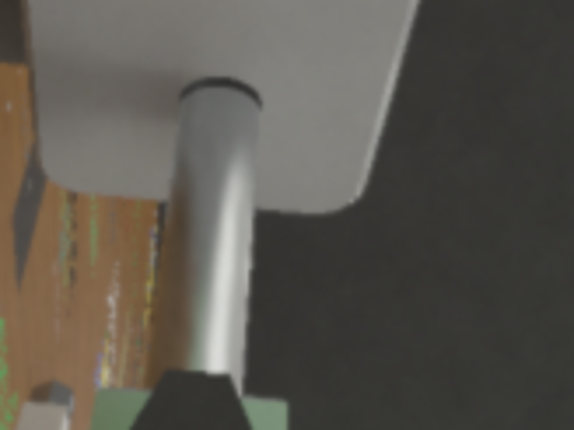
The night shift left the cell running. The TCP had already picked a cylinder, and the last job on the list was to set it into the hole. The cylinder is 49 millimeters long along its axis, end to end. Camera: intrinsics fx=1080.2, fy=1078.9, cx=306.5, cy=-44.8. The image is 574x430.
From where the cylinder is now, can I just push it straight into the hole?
Yes. It's lined up and straight, so slide it straight in.
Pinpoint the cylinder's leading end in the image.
(219, 112)
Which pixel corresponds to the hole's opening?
(220, 102)
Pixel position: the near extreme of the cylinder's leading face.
(222, 87)
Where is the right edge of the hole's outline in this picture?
(261, 106)
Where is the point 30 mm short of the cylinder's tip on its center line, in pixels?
(197, 338)
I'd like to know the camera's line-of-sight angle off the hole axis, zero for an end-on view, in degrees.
52°
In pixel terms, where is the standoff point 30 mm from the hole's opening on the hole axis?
(198, 324)
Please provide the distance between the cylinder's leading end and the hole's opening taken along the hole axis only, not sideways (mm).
1.5 mm
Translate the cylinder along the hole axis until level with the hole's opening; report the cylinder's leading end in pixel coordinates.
(220, 102)
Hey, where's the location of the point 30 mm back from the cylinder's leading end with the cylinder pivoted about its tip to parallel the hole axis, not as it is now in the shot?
(197, 338)
